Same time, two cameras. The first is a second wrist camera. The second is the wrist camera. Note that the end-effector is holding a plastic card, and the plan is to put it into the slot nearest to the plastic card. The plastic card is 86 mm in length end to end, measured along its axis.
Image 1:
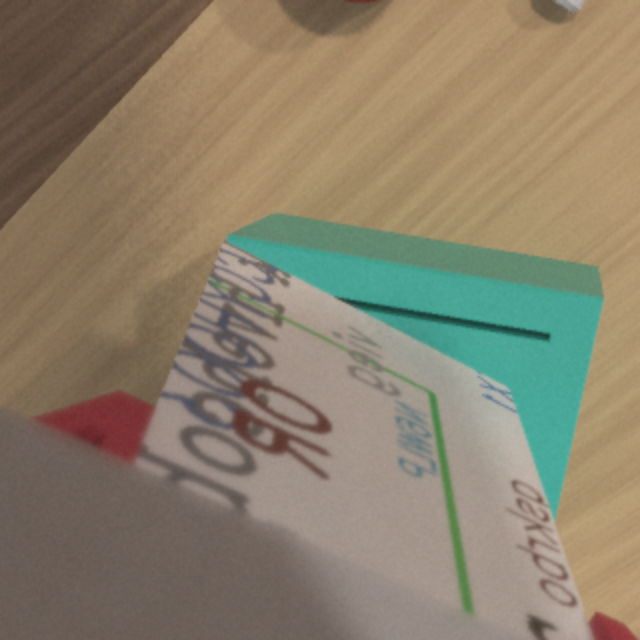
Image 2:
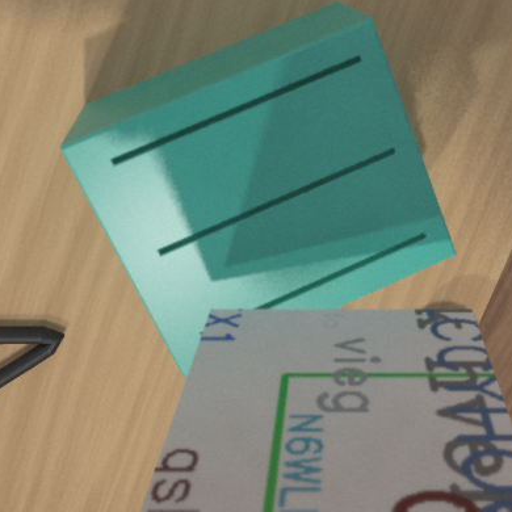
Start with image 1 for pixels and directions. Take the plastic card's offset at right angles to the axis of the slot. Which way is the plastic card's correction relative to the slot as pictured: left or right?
Right
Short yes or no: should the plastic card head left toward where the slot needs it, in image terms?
No
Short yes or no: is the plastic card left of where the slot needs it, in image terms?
Yes
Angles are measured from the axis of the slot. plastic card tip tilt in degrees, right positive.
-10
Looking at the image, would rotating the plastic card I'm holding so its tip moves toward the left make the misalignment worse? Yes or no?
Yes
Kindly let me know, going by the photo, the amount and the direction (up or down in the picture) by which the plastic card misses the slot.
Up, 1 mm
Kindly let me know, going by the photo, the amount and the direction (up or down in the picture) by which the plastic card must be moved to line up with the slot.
Down, 1 mm
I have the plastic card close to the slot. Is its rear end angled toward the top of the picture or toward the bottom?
Bottom
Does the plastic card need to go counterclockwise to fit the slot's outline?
Yes
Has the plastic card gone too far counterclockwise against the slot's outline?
No
